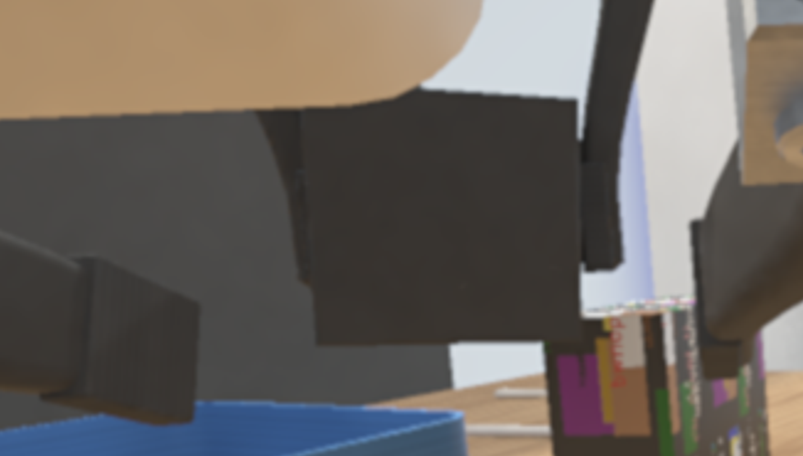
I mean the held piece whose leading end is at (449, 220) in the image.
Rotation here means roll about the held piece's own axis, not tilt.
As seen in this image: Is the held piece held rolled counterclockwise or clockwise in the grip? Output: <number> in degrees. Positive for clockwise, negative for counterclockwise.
4

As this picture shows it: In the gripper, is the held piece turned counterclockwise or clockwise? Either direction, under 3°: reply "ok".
clockwise

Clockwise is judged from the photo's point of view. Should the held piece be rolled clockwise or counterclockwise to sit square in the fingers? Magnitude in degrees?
counterclockwise, 4°
